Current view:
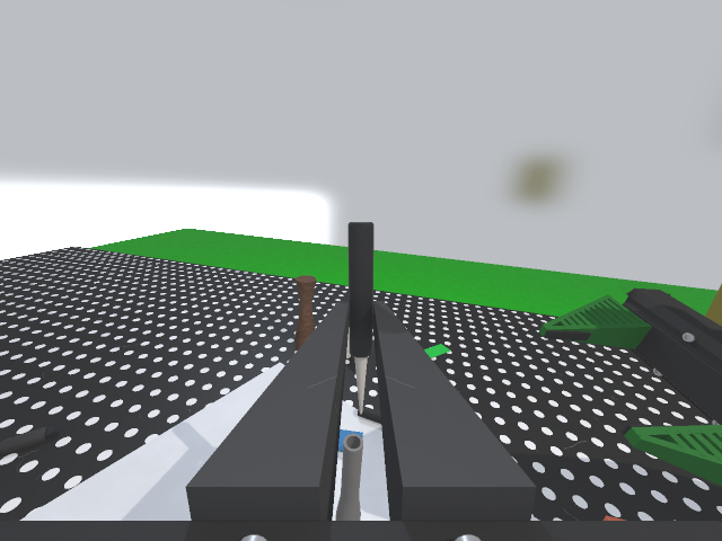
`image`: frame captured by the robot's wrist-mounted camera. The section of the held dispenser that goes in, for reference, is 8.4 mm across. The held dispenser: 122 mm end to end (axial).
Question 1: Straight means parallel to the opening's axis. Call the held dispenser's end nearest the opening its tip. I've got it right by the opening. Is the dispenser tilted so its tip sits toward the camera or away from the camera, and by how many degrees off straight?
Tip toward the camera, 6°
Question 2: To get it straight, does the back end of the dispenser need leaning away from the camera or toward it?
Toward the camera
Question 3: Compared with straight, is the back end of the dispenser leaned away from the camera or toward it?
Away from the camera
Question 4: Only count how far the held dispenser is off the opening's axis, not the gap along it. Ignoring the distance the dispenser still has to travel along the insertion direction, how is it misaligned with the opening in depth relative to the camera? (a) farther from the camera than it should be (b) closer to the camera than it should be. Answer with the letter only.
a
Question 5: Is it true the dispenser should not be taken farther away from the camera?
Yes
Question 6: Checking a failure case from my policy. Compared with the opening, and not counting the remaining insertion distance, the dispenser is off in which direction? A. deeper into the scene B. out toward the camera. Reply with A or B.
A
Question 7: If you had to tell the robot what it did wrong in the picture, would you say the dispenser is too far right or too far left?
I'd say it's too far right.
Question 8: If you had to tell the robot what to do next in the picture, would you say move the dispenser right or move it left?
I'd say move it left.
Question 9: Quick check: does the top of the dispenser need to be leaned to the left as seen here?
No.
